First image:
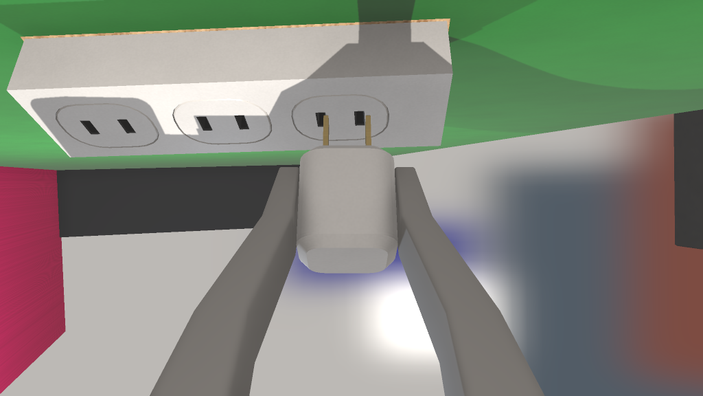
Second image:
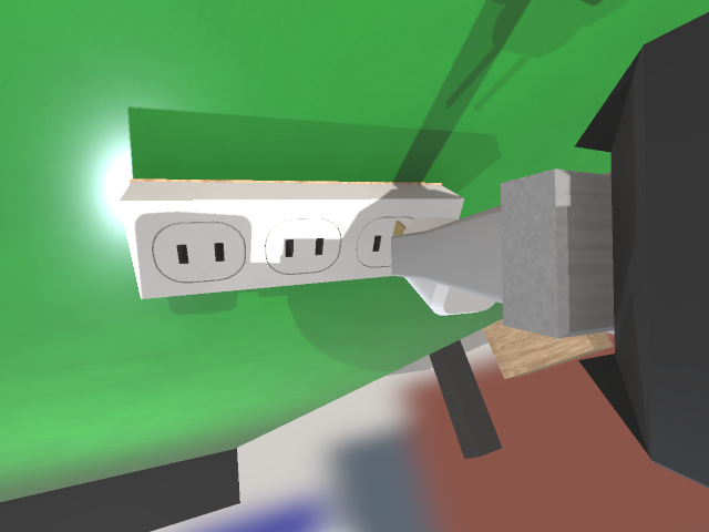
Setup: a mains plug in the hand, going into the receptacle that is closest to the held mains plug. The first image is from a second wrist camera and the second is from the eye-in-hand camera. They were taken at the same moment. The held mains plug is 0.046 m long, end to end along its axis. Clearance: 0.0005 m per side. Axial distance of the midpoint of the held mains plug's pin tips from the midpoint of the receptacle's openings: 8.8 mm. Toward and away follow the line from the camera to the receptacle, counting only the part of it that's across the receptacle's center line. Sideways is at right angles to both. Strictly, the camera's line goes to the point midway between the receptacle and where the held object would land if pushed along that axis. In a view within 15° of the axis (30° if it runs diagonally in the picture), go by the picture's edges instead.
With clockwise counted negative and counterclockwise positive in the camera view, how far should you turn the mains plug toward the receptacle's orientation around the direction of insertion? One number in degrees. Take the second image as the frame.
+3°
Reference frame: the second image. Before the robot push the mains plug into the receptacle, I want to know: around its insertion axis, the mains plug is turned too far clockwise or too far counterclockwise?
Too far clockwise
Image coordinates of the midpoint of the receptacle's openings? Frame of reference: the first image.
(340, 119)
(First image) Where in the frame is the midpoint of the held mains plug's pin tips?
(347, 120)
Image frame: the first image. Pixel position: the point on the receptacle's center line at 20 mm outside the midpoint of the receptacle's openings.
(340, 171)
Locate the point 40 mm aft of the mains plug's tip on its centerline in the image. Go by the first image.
(347, 241)
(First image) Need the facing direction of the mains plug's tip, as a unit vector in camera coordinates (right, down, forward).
[0.00, -0.89, 0.46]
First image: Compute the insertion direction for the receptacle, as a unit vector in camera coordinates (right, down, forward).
[0.00, -0.89, 0.46]
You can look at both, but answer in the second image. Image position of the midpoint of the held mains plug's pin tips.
(408, 227)
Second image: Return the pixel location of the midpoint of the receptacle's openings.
(389, 242)
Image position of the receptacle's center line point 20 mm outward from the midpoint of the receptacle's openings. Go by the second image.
(410, 264)
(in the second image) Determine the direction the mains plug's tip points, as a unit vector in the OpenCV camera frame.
[-0.33, -0.48, 0.82]
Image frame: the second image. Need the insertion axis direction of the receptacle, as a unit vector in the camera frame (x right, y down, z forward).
[-0.33, -0.48, 0.82]
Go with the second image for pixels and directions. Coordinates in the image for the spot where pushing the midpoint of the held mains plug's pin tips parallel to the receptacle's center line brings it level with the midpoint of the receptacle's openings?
(399, 219)
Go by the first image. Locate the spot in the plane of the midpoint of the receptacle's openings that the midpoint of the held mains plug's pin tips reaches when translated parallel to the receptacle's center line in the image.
(347, 97)
